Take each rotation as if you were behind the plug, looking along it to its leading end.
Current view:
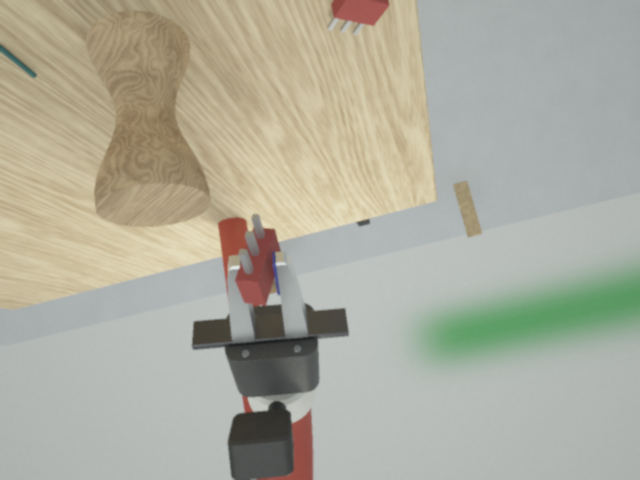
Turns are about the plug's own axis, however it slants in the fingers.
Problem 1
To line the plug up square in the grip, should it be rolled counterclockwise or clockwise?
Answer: clockwise
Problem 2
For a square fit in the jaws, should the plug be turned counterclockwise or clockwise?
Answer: clockwise
